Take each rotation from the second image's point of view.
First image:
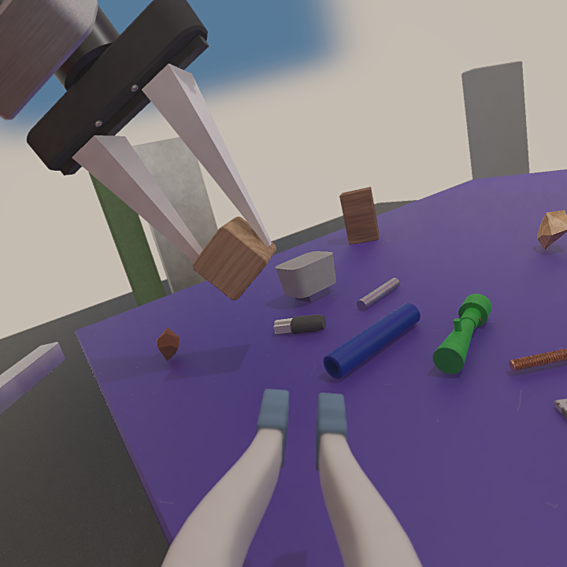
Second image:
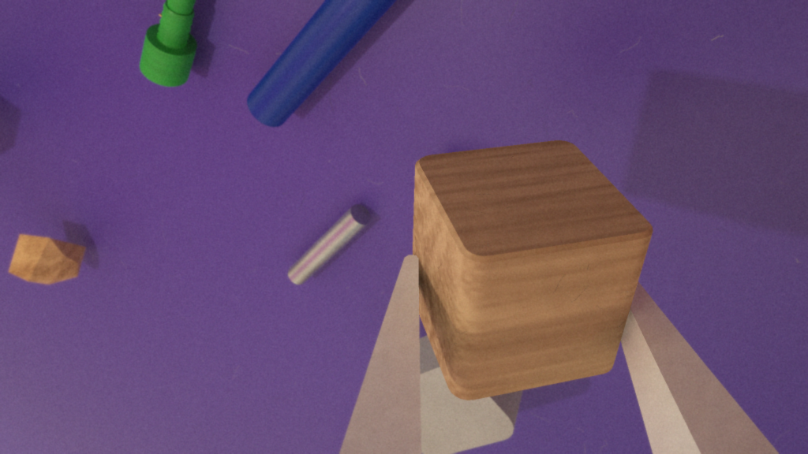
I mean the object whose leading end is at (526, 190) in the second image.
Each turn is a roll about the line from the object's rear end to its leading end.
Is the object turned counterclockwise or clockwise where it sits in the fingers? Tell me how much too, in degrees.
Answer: 15° counterclockwise
